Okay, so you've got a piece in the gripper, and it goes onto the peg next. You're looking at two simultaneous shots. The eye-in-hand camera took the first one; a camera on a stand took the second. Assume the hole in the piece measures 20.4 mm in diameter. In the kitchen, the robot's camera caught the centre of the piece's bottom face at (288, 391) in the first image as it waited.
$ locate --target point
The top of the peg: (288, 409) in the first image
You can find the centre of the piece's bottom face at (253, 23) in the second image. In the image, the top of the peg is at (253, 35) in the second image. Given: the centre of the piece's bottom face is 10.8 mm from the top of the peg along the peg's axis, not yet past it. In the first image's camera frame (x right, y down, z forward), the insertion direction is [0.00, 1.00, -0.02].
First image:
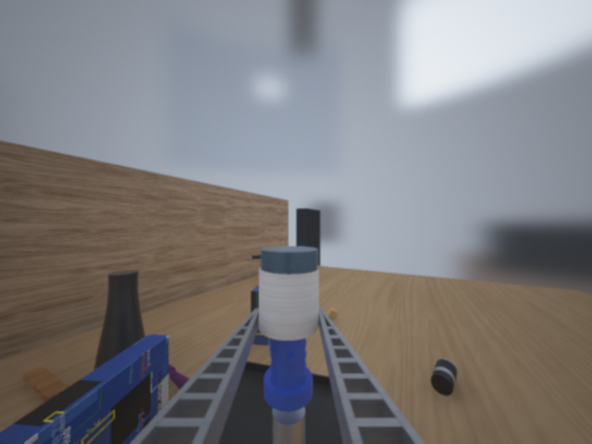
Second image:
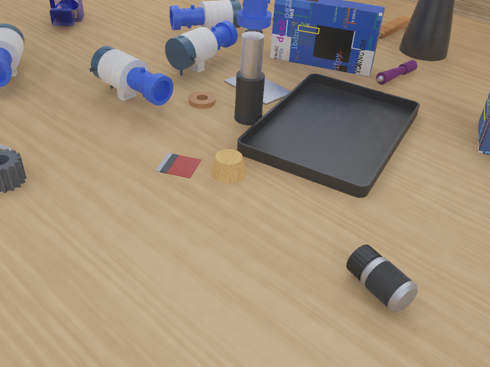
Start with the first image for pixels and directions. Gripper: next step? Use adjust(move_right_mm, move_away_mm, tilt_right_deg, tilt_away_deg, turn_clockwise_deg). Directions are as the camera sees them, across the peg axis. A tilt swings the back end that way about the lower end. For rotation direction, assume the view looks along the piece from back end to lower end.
adjust(0.3, 0.0, 0, 0, 0)
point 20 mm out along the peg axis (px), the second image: (254, 12)
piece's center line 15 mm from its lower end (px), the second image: (255, 6)
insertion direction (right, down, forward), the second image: [-0.05, 0.79, 0.61]
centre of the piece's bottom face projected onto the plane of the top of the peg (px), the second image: (253, 35)
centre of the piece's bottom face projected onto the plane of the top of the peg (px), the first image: (288, 409)
